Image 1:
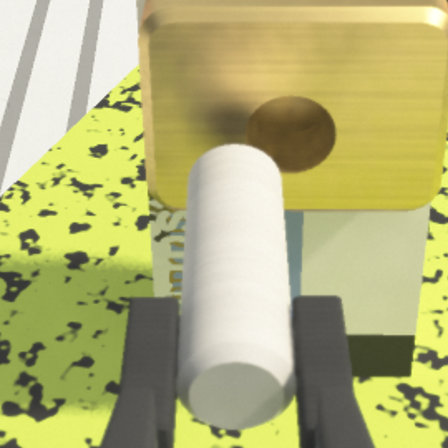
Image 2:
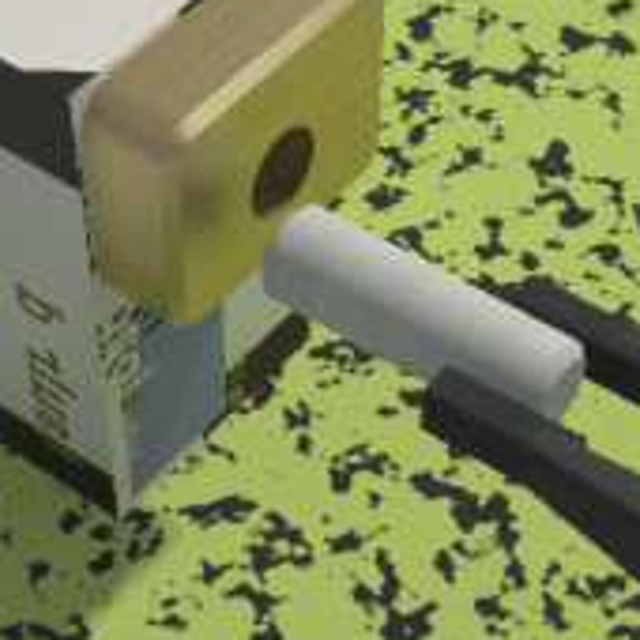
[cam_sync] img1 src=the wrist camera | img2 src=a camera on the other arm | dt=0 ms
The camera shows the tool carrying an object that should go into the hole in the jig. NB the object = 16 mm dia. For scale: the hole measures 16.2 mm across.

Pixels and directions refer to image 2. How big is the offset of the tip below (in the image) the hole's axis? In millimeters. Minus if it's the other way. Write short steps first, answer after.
Tip at (285, 247), hole at (282, 173)
Gap along the axis ≈ 8.3 mm
Pushed straight in, it lands at (244, 224)
Its miss has a component of 63.2 px toward the bottom of the picture
Scale that way ≈ 6.42 px/mm
Offset = 63.2 / 6.42 = 9.8 mm
Answer: 9.8

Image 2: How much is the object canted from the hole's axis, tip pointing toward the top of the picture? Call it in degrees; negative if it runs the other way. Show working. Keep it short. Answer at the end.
Tip at (285, 247)
50 mm back along its center line: (557, 393)
If it were straight, that would be at (553, 397)
The difference has a component of 5.2 px toward the top of the picture
At about 6.9 px/mm, that's 5.2 / 6.9 = 0.8 mm
Its back end leans asin(0.8 / 50) = 1° that way, so its tip points toward the bottom of the picture
Answer: -1

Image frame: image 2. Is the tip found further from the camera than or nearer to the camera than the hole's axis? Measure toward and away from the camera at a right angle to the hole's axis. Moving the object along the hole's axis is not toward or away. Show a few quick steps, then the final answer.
Image 2: tip at (285, 247), hole at (282, 173)
Image 1: tip at (234, 178), hole at (290, 135)
Let g be the gap along the axis, d the offset away from image 2's camera, and s the offset downward in image 2
s ≈ 9.8 mm
In image 2 it looks 5.7 mm out along the axis: 0.89 g + 0.46 d - 0.01 s = 5.7
In image 1 it looks -10.0 mm across the axis (right is positive): 0.58 d - 0.82 s = -10.0
Solving: g = 8.3 mm, d = -3.4 mm
Answer: Nearer

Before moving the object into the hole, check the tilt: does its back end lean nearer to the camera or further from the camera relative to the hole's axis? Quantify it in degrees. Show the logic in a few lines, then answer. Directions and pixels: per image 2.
If it were straight, the object would be seen about 64° from end-on
It's seen about 65° from end-on
Its back end leans 65 - 64 = 1° further from the camera, so its tip points nearer to the camera
Answer: 1 deg further
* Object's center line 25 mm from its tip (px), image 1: (235, 270)
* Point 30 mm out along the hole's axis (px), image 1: (296, 239)
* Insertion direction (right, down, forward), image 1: [0.02, -0.52, 0.85]
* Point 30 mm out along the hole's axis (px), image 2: (437, 256)
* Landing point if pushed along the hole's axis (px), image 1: (235, 152)

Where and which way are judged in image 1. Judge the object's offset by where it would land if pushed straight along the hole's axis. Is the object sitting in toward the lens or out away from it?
out

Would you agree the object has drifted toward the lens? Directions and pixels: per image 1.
No
